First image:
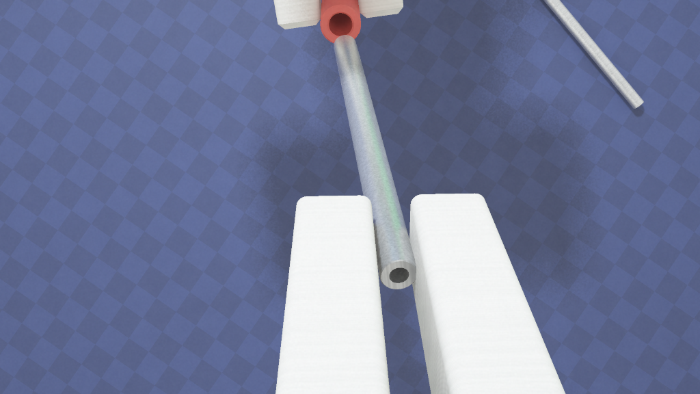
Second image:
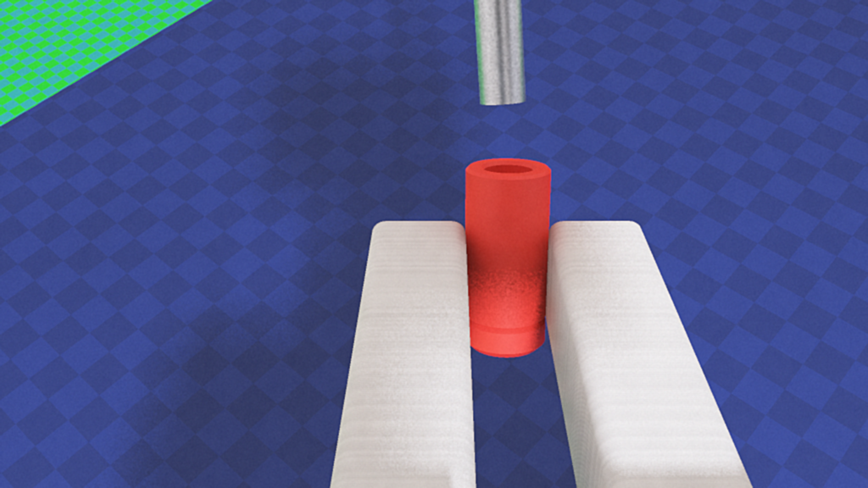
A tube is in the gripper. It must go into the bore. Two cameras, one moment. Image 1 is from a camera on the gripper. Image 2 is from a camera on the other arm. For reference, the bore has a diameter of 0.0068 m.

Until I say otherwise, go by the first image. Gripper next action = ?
Tilt the tube's rear end 4° left and 3° closer to the camera, pivoting on its leading end. Shift the tube 1.1 mm left and 3.2 mm closer to the camera. Then guide it straight in.
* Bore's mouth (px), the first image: (340, 25)
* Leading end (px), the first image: (345, 45)
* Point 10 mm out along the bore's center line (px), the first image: (340, 36)
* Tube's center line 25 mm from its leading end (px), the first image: (354, 84)
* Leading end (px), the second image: (503, 102)
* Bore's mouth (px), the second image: (508, 166)
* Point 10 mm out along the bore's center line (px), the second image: (510, 93)
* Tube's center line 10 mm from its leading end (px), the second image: (499, 27)
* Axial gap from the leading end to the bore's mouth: 8.4 mm
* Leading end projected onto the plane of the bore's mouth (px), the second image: (501, 161)
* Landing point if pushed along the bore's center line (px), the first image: (344, 36)
